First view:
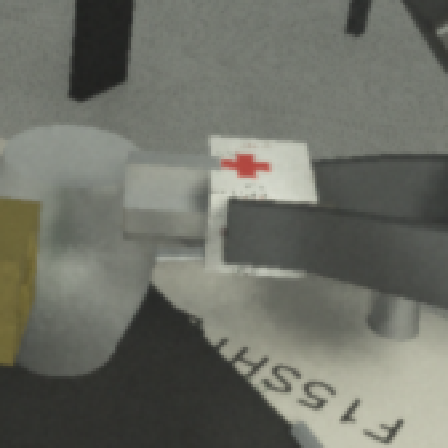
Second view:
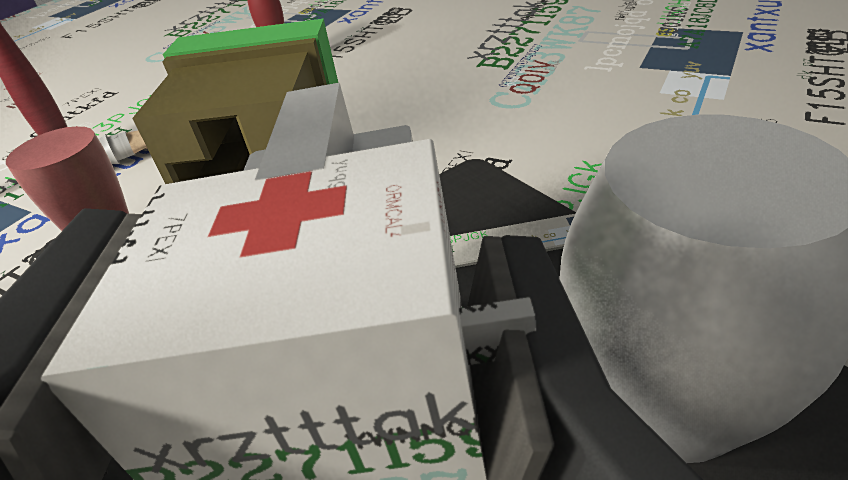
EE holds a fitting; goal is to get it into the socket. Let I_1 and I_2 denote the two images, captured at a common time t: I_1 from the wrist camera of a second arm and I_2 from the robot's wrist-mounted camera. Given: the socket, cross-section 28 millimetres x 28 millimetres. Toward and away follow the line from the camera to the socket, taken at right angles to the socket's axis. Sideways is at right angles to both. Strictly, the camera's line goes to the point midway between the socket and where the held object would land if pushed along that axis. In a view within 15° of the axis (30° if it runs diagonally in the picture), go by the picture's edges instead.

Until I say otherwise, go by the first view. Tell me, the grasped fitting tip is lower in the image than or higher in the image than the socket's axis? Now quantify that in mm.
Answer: Higher, 29 mm
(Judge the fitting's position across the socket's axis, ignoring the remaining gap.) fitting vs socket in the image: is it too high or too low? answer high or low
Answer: high
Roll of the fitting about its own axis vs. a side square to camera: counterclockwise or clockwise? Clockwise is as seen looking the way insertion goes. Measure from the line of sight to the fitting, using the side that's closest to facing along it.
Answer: Counterclockwise
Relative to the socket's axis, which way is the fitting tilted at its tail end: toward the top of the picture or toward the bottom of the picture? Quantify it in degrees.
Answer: Up, 3°
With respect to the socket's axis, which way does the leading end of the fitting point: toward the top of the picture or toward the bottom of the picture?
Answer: Down
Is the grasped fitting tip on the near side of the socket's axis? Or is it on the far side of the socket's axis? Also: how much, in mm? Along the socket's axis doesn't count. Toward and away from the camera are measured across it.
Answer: Far side, 17 mm
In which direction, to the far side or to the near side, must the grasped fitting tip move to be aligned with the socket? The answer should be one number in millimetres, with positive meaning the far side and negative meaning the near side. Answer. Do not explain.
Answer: -17
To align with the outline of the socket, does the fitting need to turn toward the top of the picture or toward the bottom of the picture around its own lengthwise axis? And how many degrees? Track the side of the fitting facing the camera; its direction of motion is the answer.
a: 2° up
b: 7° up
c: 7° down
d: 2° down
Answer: a
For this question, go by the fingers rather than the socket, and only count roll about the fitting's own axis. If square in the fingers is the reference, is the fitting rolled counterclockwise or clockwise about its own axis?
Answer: Counterclockwise
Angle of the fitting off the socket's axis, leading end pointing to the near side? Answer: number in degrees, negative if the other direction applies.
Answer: 1
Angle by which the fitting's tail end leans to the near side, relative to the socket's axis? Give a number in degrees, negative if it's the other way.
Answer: -1
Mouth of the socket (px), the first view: (27, 281)
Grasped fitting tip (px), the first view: (124, 195)
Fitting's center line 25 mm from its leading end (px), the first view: (206, 201)
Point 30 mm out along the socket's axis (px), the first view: (131, 295)
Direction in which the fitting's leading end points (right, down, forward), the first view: [-1.00, -0.07, 0.02]
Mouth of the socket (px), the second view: (236, 176)
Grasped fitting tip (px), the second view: (336, 158)
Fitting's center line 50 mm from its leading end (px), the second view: (299, 395)
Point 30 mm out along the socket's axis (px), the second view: (197, 264)
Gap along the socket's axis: 24 mm
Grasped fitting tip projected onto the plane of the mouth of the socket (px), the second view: (349, 97)
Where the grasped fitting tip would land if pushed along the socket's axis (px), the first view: (48, 186)
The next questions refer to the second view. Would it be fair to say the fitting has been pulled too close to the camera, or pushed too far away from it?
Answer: pulled
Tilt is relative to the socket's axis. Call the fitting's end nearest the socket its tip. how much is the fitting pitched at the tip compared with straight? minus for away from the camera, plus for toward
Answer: -3°
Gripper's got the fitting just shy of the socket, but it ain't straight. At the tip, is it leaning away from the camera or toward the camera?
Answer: Away
